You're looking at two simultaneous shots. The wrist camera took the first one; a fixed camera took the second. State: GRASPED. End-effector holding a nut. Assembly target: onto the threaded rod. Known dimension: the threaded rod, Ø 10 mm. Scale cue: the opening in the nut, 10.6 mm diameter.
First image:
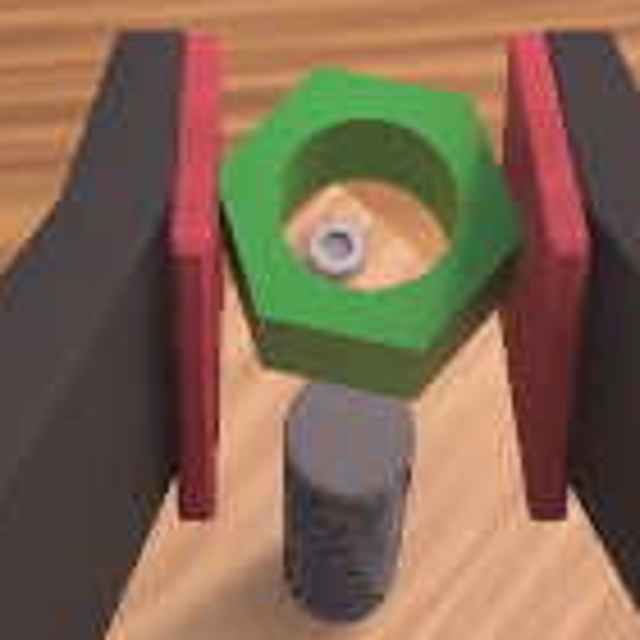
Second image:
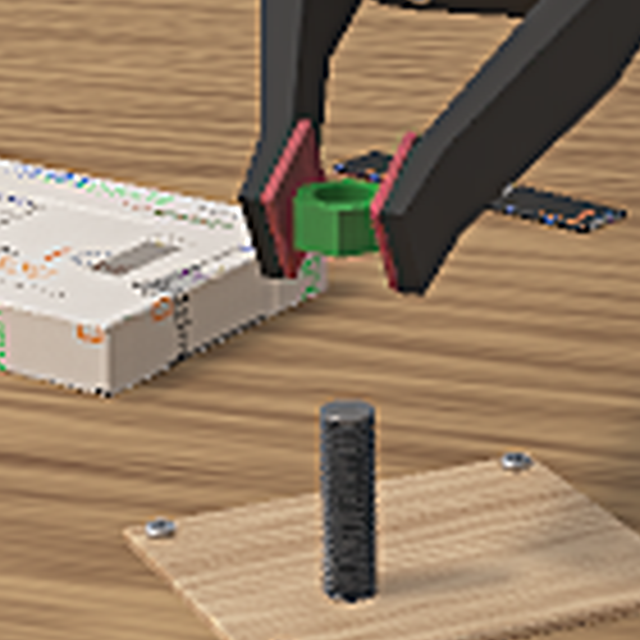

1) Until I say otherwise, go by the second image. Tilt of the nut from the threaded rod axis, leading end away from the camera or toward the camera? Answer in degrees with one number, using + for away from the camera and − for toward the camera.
0
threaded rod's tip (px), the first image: (350, 430)
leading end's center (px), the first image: (363, 260)
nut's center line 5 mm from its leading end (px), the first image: (366, 226)
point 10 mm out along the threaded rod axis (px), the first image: (354, 381)
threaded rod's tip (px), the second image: (347, 408)
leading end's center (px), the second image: (344, 241)
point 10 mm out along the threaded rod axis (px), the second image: (346, 355)
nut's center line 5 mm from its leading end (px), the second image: (344, 214)
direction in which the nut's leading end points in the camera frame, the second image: [0.05, 0.95, 0.32]
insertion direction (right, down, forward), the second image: [0.05, 0.94, 0.32]
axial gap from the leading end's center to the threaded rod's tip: 31 mm
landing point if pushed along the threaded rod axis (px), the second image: (347, 408)
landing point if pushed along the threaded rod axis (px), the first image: (350, 430)
